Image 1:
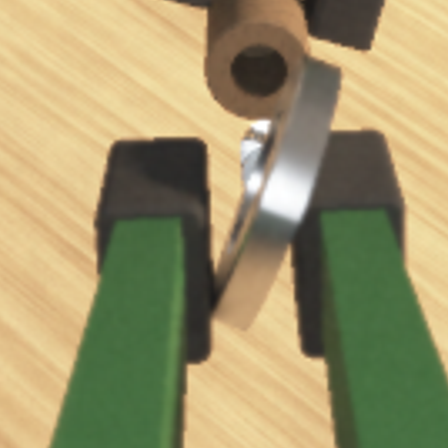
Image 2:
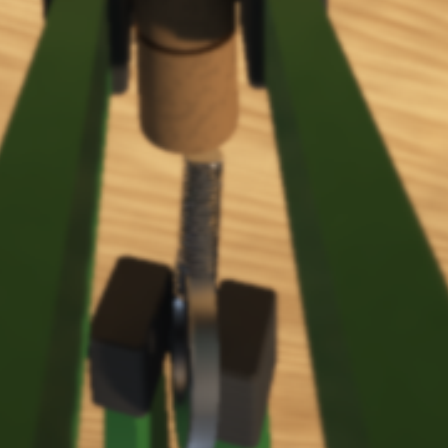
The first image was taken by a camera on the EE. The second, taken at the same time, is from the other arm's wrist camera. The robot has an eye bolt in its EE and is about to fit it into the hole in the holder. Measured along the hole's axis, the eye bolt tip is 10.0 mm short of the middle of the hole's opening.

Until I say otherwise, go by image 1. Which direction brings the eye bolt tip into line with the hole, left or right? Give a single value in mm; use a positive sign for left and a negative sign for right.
0.3
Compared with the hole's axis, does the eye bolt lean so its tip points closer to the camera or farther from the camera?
farther
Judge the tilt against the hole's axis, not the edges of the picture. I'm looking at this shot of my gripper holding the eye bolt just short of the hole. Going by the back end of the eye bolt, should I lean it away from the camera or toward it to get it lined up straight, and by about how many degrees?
Away from the camera, 17°
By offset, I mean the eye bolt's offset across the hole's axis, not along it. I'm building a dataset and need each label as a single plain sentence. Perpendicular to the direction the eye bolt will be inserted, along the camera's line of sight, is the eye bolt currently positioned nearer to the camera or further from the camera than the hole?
It is positioned further from the camera.
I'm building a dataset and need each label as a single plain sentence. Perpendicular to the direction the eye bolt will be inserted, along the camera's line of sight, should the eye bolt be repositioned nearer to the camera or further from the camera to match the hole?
It should be repositioned nearer to the camera.
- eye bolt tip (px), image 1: [266, 147]
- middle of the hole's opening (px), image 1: [258, 71]
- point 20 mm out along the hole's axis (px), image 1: [263, 140]
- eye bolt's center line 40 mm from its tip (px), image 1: [277, 212]
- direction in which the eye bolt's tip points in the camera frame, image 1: [-0.01, 0.03, 1.00]
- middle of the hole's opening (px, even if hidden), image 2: [188, 120]
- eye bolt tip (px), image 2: [204, 153]
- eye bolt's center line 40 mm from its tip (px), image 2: [187, 428]
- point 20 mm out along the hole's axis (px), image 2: [191, 238]
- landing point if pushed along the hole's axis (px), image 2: [202, 94]
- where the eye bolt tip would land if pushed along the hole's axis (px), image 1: [263, 112]
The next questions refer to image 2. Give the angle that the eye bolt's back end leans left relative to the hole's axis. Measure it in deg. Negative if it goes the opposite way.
5
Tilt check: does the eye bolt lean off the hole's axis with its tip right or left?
right
